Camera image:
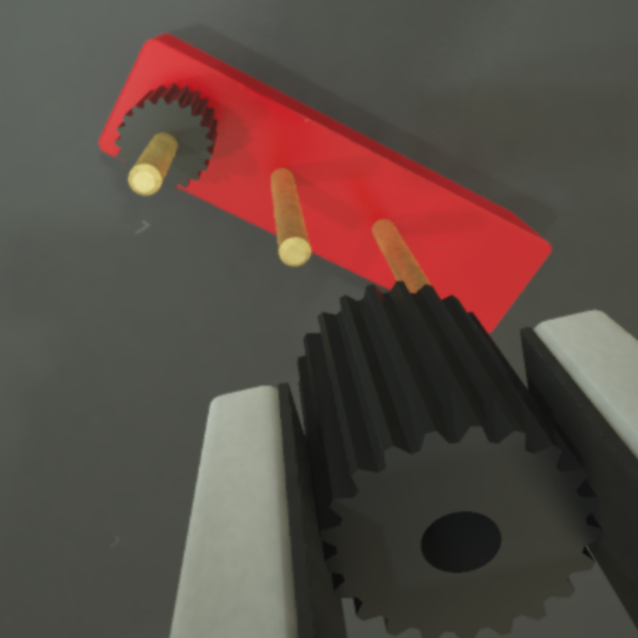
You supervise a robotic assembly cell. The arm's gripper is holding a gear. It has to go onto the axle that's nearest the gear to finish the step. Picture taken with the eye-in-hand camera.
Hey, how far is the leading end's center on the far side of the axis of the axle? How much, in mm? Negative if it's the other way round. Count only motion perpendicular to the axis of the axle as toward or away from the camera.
-4.5
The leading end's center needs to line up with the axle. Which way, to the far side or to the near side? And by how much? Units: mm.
4.5 mm to the far side
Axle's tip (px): (295, 254)
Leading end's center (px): (393, 366)
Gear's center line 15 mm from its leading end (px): (432, 469)
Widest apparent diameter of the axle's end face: 21 px
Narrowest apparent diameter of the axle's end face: 19 px
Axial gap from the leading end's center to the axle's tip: 42.7 mm
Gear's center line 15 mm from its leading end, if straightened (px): (432, 469)
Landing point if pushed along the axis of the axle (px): (338, 224)
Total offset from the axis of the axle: 11.6 mm
